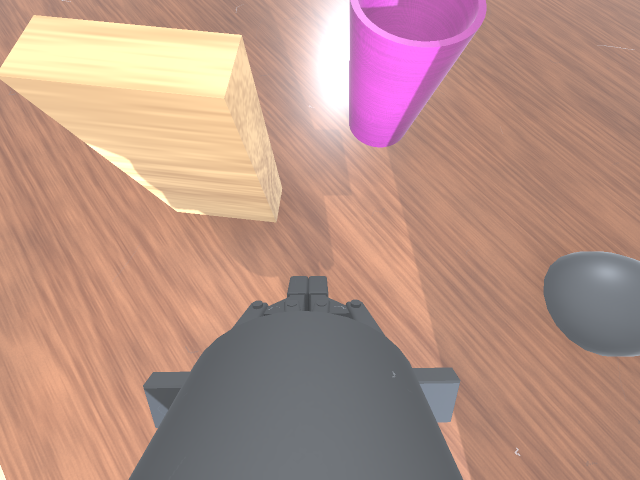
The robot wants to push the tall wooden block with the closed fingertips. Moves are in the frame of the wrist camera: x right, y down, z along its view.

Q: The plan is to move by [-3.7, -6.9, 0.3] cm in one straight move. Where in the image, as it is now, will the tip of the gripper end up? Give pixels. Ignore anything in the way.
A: [244, 174]

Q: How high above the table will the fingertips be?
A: 2.5 cm

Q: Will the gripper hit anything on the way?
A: Yes

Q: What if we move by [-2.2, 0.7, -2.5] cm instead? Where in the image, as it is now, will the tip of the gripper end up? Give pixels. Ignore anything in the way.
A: [259, 321]
